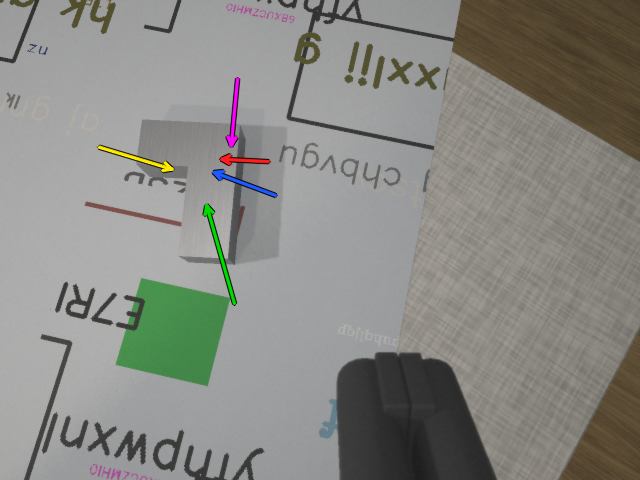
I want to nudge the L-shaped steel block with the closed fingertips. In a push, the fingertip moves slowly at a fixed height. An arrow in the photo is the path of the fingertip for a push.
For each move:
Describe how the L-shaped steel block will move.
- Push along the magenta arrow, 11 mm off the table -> It slides, and turns clockwise by about 10° (seen from above).
